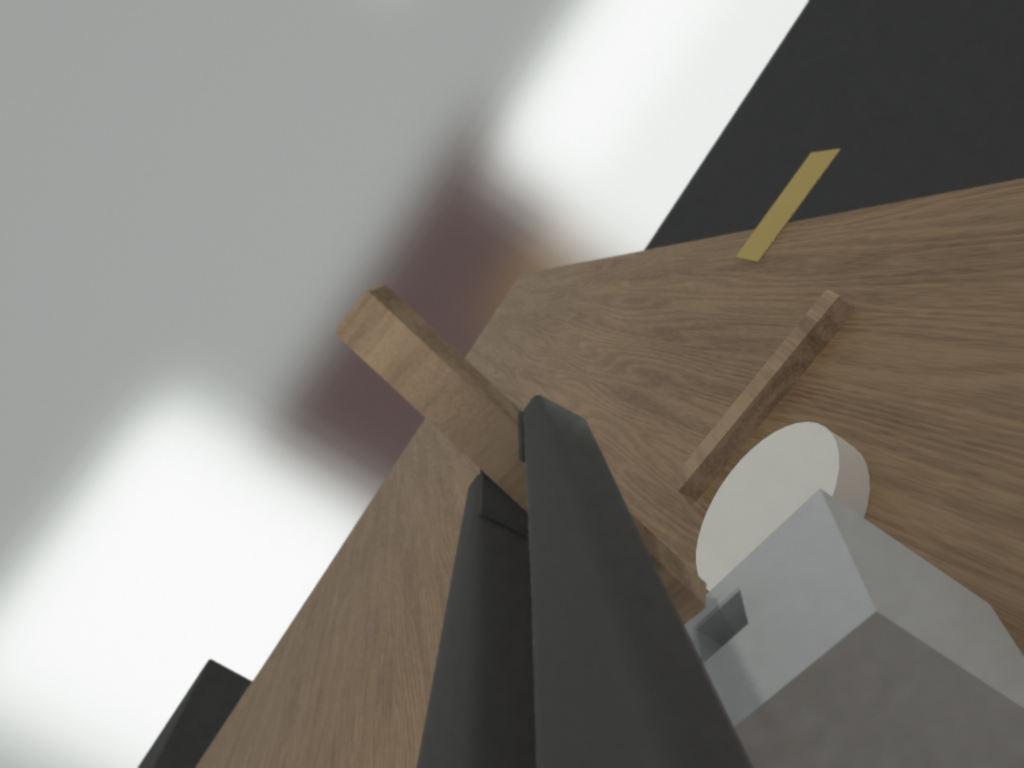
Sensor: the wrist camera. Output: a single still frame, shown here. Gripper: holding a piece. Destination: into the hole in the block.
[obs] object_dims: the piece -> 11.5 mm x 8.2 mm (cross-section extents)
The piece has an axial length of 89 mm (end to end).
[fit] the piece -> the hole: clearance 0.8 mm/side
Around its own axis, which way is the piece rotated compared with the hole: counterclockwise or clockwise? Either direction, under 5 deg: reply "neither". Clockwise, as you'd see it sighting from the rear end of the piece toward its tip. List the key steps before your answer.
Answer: Across its tip, its midline runs from (669, 627) to (706, 598)
Matched to the hole, that would run from (669, 627) to (705, 599)
So it's rolled about 1° counterclockwise
Answer: neither
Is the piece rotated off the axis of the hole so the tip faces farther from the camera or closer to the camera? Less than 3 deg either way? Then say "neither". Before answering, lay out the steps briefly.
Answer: If it were straight, the piece would be seen about 61° from end-on
It's seen about 70° from end-on
Its rear end leans 70 - 61 = 9° farther from the camera, so its tip points closer to the camera
Answer: Closer
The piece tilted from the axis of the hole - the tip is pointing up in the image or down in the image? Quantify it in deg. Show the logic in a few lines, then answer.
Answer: Tip at (687, 613)
50 mm back along its center line: (503, 441)
If it were straight, that would be at (478, 482)
The difference has a component of 48.8 px up in the image
At about 5.21 px/mm, that's 48.8 / 5.21 = 9.4 mm
Its rear end leans asin(9.4 / 50) = 11° that way, so its tip points down in the image
Answer: Down, 11 deg
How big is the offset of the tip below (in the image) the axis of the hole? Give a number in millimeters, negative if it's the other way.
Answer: +1.2
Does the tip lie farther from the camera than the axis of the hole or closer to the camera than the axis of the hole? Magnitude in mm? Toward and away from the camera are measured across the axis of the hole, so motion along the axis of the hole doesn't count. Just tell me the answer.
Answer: Farther, 3.6 mm
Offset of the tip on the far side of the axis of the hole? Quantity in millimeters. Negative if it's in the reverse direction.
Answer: +3.6
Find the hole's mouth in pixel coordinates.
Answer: (719, 625)
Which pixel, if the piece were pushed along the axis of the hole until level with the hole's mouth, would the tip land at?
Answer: (708, 626)
